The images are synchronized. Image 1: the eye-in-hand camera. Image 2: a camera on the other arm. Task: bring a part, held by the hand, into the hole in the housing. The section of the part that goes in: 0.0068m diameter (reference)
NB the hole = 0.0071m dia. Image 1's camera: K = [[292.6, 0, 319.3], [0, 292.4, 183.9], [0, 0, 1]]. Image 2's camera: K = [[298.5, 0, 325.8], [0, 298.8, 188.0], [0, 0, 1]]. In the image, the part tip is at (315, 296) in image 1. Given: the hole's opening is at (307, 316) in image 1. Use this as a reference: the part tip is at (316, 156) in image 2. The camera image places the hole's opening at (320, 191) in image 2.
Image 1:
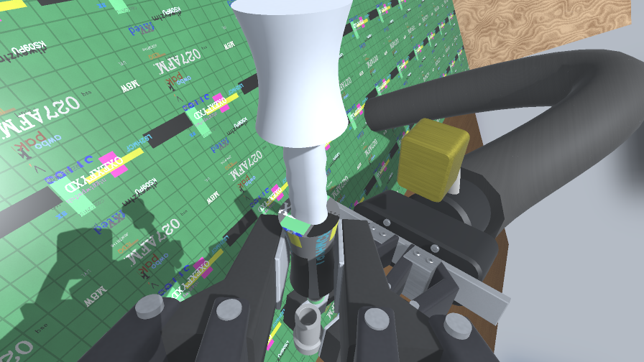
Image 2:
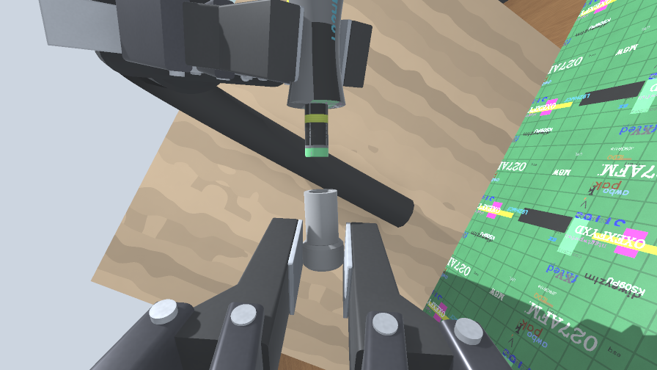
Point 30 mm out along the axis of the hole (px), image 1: (306, 275)
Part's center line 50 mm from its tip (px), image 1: (308, 203)
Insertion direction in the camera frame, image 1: [-0.01, 0.75, 0.67]
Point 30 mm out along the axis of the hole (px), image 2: (316, 92)
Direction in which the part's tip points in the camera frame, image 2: [0.01, 0.99, 0.11]
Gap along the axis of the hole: 11 mm
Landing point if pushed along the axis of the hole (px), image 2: (318, 193)
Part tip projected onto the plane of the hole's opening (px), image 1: (315, 309)

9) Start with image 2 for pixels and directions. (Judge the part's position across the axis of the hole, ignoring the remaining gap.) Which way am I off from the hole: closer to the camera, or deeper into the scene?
Closer to the camera.

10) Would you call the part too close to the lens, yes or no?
Yes
